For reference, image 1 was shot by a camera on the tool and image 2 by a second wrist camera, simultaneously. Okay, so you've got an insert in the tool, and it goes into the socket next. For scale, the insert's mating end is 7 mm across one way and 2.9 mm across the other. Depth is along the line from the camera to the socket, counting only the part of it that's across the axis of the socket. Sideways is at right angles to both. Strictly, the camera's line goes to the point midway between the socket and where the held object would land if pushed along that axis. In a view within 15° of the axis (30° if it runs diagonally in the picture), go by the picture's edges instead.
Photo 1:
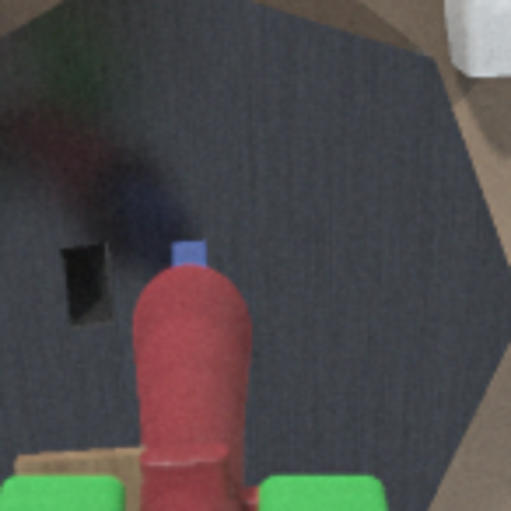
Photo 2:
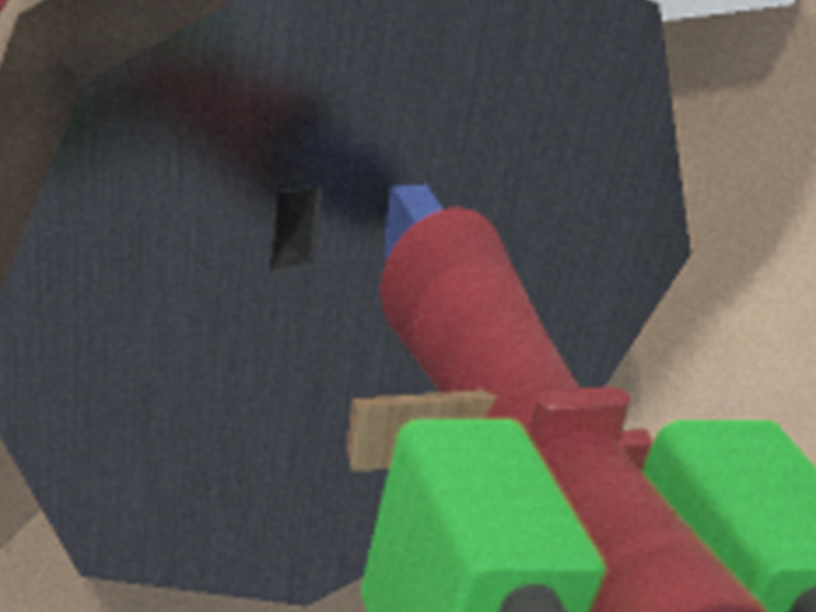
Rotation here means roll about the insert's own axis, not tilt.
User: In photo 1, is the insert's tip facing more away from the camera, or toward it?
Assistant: Away
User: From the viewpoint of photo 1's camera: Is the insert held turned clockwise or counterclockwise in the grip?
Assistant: Counterclockwise
